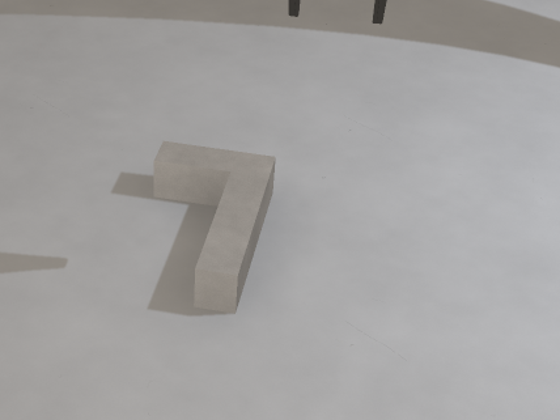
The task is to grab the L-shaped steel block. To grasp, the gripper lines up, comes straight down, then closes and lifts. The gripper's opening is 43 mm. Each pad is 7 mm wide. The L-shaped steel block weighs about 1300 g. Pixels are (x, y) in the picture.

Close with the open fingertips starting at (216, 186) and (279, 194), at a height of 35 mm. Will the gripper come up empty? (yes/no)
yes
